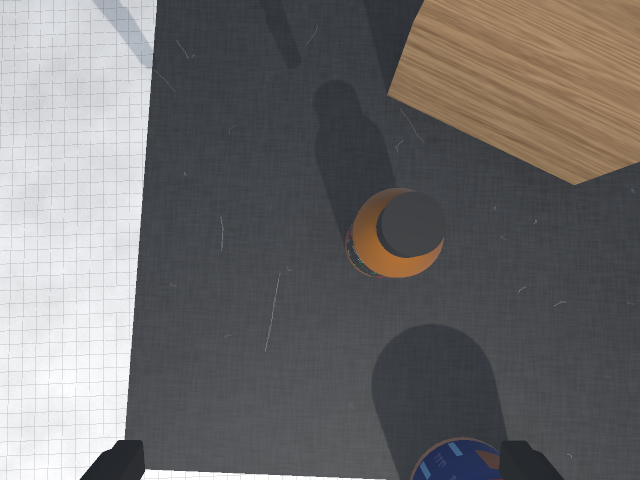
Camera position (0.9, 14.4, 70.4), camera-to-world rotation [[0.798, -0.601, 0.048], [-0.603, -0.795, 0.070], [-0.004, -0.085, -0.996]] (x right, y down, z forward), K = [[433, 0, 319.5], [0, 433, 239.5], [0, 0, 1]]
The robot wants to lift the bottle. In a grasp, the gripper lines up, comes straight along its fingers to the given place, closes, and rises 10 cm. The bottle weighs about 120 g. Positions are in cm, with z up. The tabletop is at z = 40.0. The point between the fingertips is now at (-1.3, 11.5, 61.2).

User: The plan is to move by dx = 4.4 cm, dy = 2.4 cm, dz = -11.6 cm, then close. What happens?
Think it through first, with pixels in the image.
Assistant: Open fingertips: (289, 257) and (439, 257)
Their height above the table: 9.6 cm
Way in: clear.
The fingers overlap it by 0.9 cm from their tips.
They only catch its edge, so the first finger pushes it aside.
Answer: A finger catches its edge, and pushes it aside.

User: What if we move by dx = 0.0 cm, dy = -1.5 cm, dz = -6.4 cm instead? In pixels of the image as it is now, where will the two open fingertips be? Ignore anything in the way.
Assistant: (243, 415) and (450, 415)

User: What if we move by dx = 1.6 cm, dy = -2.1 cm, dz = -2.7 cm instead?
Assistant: (282, 441) and (555, 441)
